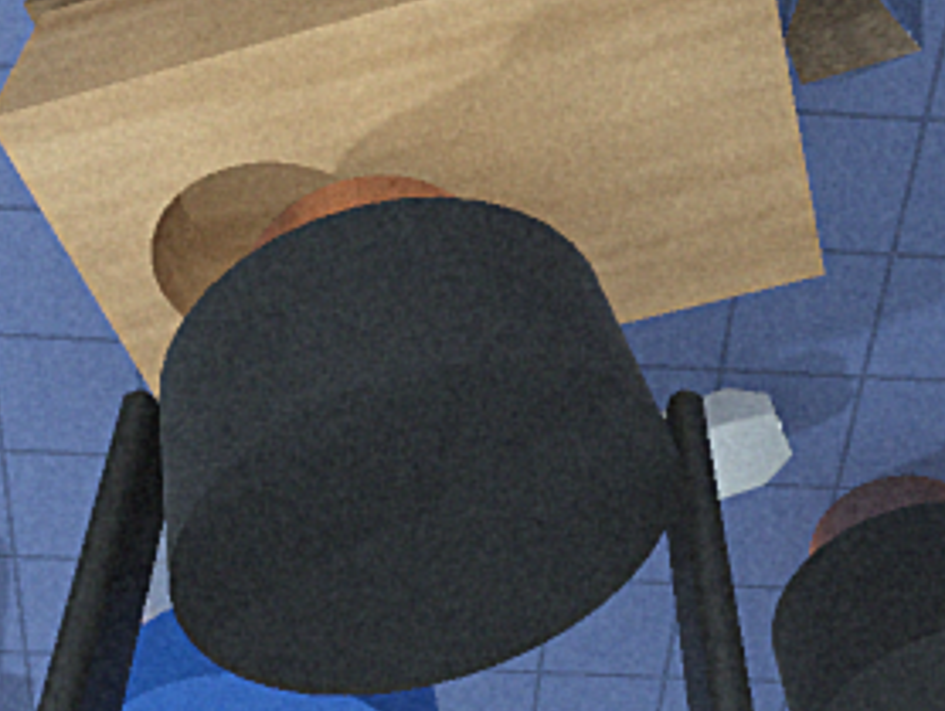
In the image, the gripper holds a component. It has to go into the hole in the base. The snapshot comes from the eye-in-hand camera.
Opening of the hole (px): (276, 261)
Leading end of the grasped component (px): (365, 267)
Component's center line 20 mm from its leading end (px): (395, 386)
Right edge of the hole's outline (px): (398, 271)
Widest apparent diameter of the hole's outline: 248 px
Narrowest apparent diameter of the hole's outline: 188 px
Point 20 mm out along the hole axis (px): (259, 374)
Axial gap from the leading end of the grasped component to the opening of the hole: 3 mm
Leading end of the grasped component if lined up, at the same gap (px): (273, 278)
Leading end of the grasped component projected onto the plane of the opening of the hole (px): (366, 250)
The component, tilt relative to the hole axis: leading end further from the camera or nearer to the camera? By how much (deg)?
Nearer, 2°
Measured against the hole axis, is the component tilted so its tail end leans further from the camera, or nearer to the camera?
Further
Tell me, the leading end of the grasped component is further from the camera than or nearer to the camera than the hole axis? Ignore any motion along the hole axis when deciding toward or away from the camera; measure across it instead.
Nearer
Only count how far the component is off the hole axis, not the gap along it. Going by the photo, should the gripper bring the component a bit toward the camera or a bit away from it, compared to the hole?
A bit away from the camera, 3 mm.
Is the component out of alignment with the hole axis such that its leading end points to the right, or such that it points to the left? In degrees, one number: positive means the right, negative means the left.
-12
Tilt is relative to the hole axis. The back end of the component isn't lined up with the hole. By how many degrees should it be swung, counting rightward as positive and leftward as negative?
-12°
